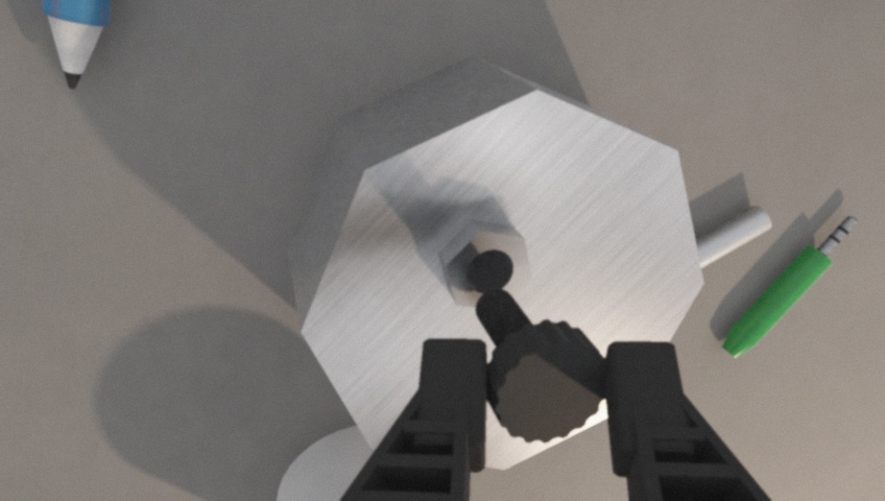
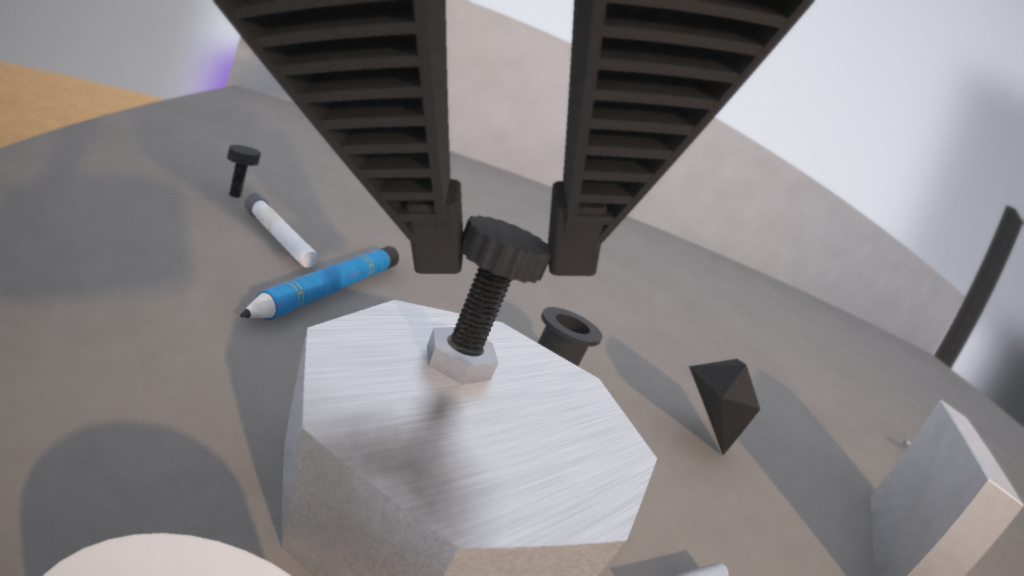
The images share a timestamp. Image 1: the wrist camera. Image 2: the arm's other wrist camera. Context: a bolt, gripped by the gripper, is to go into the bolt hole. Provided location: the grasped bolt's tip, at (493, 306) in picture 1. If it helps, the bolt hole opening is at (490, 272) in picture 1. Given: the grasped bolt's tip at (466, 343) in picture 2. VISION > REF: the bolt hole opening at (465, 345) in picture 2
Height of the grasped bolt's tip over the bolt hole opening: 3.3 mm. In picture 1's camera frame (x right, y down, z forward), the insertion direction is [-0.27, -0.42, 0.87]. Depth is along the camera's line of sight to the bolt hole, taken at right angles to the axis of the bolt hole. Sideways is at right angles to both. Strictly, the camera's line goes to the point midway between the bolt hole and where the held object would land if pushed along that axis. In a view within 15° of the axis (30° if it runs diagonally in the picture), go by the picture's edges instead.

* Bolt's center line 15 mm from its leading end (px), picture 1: (523, 349)
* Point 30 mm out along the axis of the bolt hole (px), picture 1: (555, 360)
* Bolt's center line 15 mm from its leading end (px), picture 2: (489, 286)
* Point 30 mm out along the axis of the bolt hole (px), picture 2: (511, 232)
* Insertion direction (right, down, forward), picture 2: [-0.37, 0.87, 0.33]
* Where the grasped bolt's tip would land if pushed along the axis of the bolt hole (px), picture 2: (461, 355)
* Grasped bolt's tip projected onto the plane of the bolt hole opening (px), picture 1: (488, 297)
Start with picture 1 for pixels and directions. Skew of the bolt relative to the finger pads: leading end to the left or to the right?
Left
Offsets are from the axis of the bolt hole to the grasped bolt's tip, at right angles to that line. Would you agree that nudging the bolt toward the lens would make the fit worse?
No
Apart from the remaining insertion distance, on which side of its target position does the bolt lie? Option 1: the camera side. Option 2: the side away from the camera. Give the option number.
2
